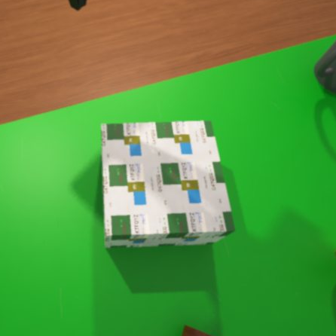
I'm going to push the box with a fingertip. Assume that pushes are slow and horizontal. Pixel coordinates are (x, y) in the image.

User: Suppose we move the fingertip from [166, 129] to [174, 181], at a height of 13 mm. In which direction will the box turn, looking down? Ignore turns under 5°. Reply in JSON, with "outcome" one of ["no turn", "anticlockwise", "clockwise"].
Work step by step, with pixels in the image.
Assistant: In the image, it goes mostly down.
The center of mass is at [157, 184]. Projected to the push's height, it's at [154, 191].
The push's line passes right of the center of mass.
Pushing down, right of the center of mass, turns it clockwise.
Answer: {"outcome": "clockwise"}
